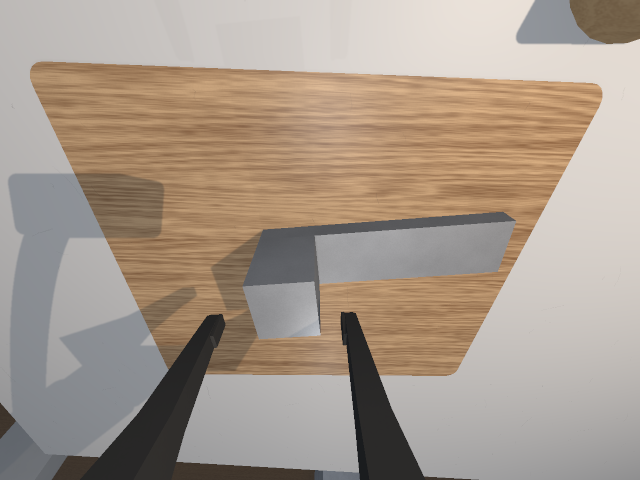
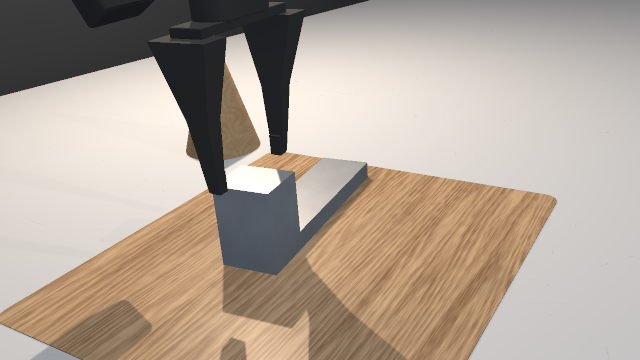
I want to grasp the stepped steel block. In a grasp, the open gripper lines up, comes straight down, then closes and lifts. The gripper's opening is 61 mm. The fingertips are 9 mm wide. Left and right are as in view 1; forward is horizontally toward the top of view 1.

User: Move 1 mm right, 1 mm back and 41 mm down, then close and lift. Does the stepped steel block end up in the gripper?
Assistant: Yes.
